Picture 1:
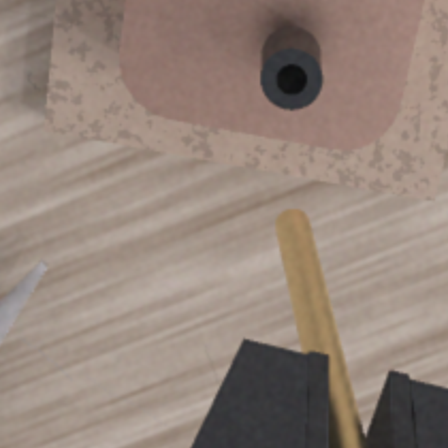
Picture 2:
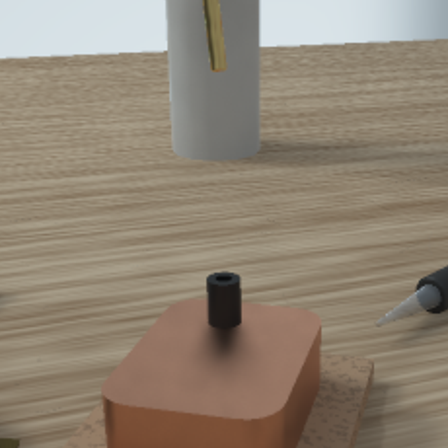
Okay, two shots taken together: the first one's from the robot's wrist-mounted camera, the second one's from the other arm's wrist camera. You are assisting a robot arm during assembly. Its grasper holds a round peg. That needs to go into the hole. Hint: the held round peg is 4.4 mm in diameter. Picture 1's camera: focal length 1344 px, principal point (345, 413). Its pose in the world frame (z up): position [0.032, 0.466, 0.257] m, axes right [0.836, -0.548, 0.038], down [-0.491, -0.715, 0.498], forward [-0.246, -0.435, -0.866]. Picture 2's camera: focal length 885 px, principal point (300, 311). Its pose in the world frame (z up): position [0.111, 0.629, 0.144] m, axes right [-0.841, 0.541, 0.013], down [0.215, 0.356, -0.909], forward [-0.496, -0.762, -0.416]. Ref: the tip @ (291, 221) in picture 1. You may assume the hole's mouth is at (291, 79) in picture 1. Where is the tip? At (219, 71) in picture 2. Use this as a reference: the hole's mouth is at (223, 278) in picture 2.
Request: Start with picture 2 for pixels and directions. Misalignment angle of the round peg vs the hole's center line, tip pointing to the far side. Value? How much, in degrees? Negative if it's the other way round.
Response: -9
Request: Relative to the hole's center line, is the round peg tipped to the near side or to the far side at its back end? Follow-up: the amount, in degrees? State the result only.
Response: Far side, 9°
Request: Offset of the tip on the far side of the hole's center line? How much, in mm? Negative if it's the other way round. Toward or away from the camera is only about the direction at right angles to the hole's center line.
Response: 0.6
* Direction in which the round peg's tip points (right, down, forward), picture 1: [-0.15, -0.61, 0.78]
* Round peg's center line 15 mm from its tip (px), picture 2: (212, 12)
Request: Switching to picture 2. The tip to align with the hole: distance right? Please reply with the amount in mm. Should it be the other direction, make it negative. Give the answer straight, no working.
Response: -0.2
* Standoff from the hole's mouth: 59.3 mm
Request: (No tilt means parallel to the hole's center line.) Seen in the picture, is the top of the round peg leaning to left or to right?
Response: left
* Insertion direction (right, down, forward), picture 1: [-0.04, -0.50, 0.87]
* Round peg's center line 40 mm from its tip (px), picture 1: (339, 424)
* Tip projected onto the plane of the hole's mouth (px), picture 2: (224, 277)
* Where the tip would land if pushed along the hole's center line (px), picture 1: (290, 83)
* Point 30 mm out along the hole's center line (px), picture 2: (221, 179)
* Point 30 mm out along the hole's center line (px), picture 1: (292, 140)
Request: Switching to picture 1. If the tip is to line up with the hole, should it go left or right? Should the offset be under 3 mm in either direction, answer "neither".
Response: neither
